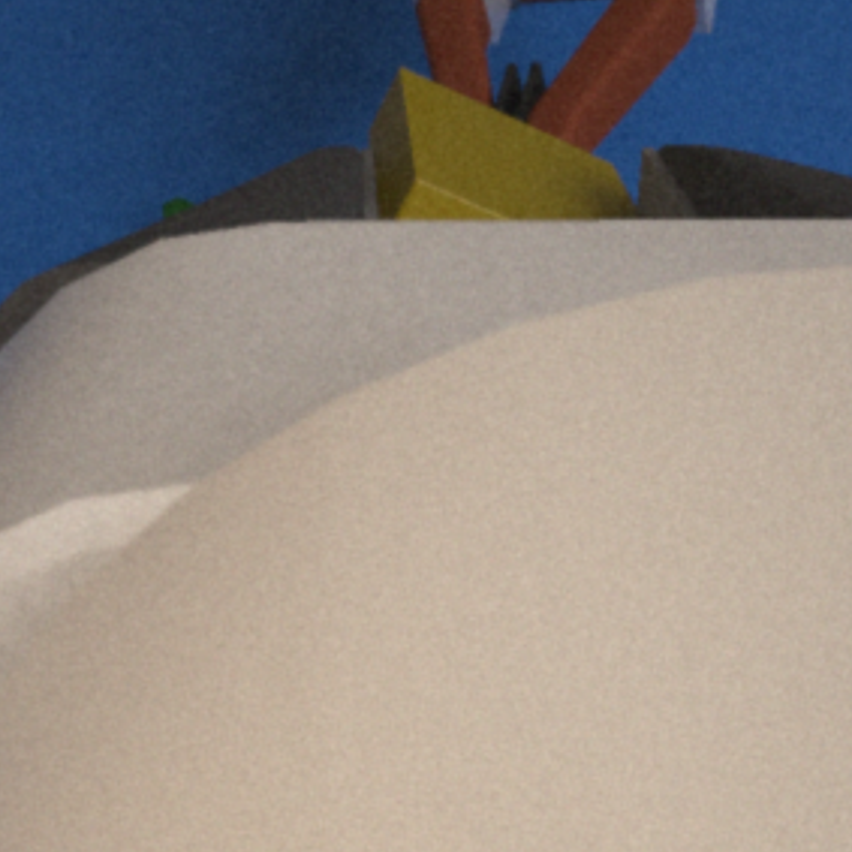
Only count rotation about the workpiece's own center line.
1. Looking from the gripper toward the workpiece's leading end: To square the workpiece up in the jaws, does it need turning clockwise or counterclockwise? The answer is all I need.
Counterclockwise
